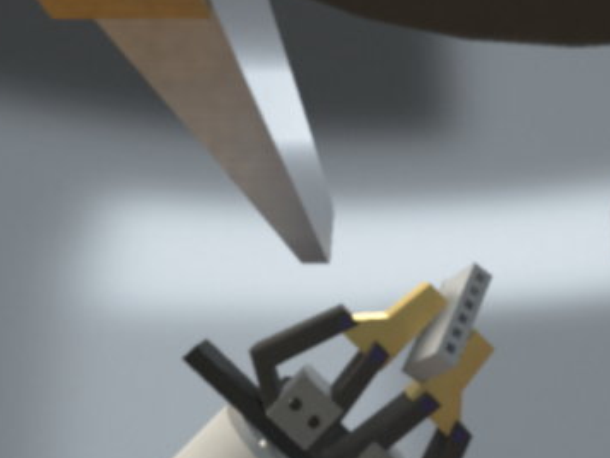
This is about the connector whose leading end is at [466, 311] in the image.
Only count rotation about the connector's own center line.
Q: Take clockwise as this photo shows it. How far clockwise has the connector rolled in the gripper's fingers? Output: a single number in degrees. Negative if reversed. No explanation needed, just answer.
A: -12

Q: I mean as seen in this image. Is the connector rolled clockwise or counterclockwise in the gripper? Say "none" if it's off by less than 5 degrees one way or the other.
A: Counterclockwise

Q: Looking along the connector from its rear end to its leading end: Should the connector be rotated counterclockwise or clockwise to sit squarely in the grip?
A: Counterclockwise
